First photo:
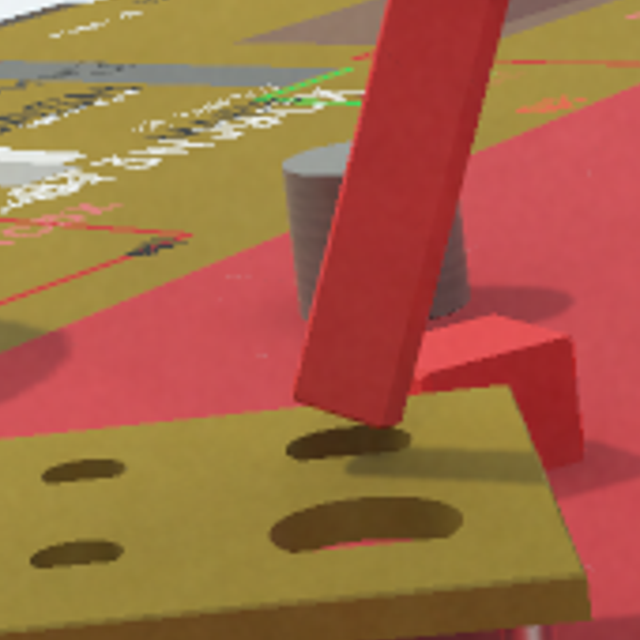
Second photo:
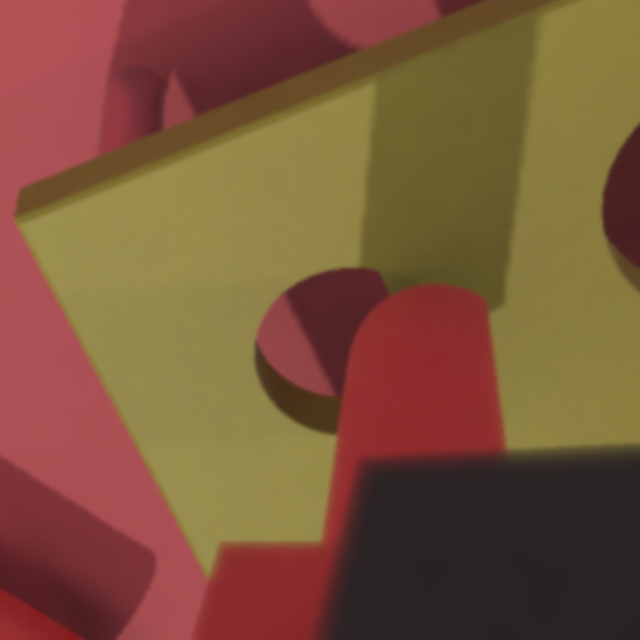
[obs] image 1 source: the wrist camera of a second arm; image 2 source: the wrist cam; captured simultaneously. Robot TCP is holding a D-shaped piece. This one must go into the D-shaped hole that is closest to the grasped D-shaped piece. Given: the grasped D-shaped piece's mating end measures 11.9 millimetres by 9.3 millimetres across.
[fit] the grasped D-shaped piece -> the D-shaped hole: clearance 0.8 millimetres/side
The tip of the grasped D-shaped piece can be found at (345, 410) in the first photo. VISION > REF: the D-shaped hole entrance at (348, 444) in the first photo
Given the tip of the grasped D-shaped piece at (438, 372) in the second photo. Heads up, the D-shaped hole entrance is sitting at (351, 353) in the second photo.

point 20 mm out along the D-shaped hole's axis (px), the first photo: (327, 264)
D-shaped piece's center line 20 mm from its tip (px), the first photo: (390, 230)
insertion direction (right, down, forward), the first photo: [0.15, 0.97, 0.18]
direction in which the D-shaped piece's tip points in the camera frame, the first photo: [-0.18, 0.95, 0.25]
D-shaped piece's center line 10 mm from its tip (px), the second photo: (439, 419)
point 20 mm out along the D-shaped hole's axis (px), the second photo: (377, 552)
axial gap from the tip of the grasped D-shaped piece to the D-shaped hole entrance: 5.5 mm
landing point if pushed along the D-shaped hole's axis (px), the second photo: (428, 325)
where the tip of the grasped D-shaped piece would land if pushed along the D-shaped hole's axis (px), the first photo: (351, 459)
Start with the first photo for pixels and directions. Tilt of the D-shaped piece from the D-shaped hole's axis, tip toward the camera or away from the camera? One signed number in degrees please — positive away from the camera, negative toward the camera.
+1
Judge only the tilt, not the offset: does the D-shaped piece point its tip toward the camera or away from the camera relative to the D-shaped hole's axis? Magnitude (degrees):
1° away
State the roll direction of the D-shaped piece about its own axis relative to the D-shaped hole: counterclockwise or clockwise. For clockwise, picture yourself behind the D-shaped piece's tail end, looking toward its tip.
clockwise
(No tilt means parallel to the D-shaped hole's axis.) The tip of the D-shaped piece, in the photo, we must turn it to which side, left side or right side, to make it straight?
right
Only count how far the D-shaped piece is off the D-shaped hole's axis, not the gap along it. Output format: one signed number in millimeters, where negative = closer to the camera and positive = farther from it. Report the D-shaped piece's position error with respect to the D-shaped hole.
-5.7
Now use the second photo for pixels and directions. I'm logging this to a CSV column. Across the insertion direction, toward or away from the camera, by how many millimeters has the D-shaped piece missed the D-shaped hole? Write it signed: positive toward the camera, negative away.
1.3
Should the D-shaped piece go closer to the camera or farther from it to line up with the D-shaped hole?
Farther
